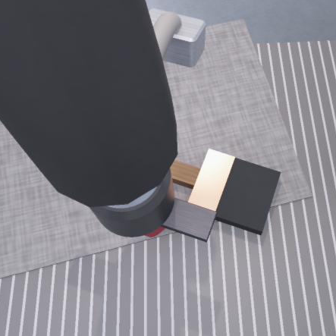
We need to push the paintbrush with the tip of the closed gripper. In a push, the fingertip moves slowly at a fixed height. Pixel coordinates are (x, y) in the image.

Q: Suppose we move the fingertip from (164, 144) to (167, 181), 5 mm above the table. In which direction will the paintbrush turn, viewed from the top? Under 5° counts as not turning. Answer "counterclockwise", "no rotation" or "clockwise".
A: counterclockwise
